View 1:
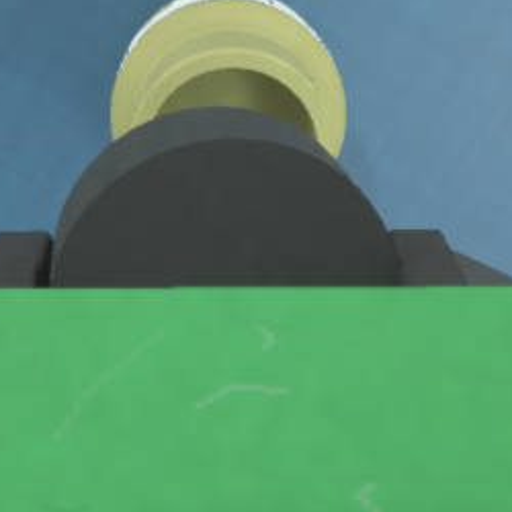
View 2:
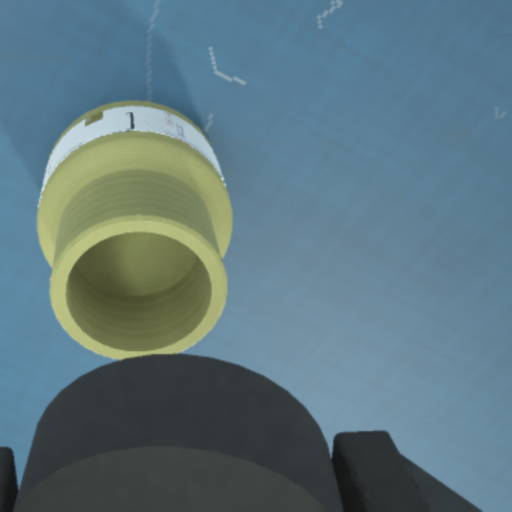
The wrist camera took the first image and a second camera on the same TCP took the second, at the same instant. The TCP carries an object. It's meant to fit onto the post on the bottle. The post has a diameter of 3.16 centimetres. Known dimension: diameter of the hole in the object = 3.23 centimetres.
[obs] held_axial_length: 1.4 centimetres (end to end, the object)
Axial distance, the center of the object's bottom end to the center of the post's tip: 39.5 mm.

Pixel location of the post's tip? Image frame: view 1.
(232,152)
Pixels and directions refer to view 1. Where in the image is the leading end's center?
(212,259)
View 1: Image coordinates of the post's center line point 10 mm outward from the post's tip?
(234,170)
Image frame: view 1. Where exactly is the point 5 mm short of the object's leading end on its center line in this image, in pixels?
(217,276)
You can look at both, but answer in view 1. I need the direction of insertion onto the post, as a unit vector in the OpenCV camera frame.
[-0.01, -0.23, 0.97]
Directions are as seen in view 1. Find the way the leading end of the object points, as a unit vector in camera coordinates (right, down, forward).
[-0.12, -0.25, 0.96]
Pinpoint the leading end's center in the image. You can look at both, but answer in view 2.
(177,469)
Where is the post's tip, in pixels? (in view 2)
(138,294)
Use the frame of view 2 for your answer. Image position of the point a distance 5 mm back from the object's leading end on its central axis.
(176,504)
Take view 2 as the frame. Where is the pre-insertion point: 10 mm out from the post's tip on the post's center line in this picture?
(140,330)
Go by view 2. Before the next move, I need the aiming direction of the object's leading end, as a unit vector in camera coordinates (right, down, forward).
[0.11, -0.44, 0.89]
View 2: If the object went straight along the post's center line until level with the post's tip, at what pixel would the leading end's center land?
(158,283)
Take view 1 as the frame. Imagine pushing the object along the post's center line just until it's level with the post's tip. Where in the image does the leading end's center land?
(209,167)
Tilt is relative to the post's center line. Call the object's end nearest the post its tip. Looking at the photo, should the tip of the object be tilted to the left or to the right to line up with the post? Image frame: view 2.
To the left.
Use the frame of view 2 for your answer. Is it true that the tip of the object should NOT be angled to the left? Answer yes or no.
no
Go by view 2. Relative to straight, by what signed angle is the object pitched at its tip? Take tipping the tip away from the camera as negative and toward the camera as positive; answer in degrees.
-2°
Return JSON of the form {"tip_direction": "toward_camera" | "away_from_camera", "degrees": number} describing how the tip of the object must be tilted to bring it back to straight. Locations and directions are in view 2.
{"tip_direction": "toward_camera", "degrees": 2}
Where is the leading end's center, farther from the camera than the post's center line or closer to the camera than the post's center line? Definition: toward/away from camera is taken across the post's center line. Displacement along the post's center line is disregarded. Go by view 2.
closer
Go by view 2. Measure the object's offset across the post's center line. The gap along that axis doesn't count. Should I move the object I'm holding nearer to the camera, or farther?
I should move it farther.
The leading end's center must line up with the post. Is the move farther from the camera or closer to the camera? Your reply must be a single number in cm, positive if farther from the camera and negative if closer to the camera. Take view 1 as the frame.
-0.21
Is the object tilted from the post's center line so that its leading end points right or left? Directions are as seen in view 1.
left
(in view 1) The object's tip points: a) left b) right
a
